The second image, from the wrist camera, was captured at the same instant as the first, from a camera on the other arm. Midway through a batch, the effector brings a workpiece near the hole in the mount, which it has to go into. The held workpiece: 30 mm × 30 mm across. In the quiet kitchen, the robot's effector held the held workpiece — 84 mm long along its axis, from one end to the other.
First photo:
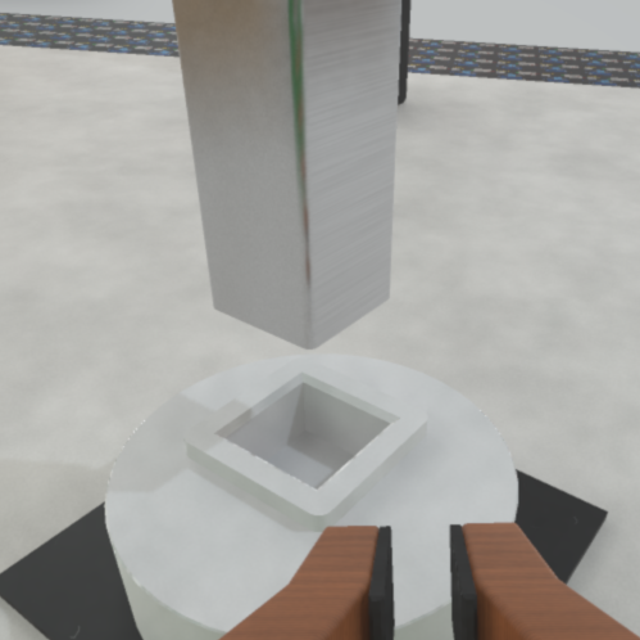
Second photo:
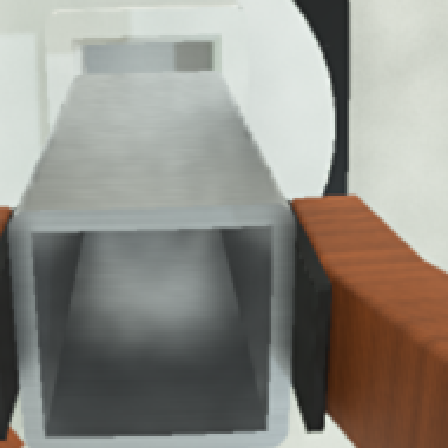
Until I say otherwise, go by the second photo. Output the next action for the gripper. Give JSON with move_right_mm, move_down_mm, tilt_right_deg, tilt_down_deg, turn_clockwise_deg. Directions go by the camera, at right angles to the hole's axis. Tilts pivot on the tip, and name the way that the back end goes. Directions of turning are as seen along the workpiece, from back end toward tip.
{"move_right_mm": 0.0, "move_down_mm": 0.0, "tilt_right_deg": 0, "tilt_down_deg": 0, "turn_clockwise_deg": 0}
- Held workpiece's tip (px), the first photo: (303, 301)
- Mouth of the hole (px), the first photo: (309, 425)
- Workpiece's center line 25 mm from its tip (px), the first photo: (298, 196)
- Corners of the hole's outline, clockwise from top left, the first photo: (223, 432), (302, 376), (391, 418), (316, 484)
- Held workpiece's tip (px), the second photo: (149, 148)
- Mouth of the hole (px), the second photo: (148, 109)
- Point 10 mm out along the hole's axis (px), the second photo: (149, 118)
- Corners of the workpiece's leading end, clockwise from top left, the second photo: (69, 75), (225, 70), (226, 218), (76, 222)
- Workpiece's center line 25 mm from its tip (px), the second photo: (150, 185)
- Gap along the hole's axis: 3.71 cm
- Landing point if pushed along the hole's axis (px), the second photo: (148, 109)
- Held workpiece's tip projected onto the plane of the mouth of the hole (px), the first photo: (309, 425)
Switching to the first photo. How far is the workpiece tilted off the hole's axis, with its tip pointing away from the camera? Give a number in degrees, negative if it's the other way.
0
